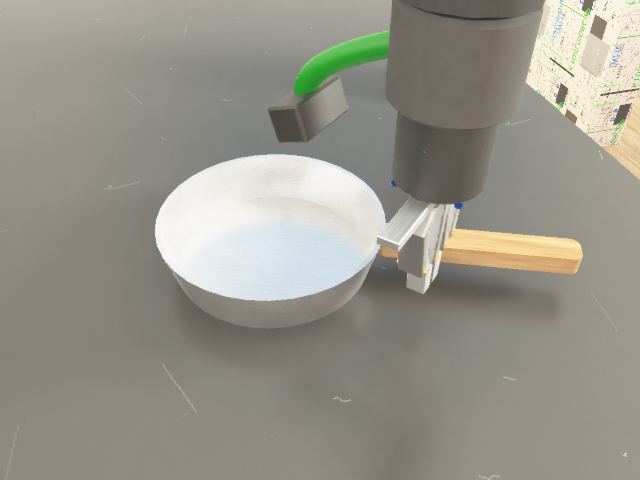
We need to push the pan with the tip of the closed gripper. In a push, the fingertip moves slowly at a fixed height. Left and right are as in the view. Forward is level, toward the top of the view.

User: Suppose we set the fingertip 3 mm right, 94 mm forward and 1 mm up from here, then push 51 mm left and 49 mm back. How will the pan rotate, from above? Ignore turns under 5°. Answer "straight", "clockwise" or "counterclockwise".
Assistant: clockwise
